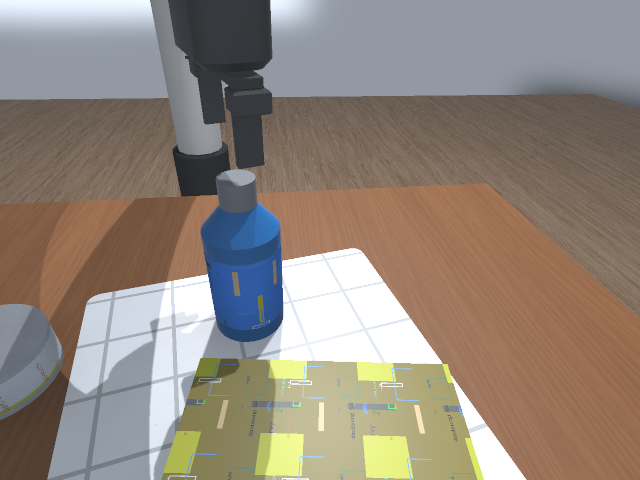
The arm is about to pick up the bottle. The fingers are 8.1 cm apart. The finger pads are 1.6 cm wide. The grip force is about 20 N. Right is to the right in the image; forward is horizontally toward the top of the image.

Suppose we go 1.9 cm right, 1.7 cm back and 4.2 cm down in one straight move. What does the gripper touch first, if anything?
Nothing
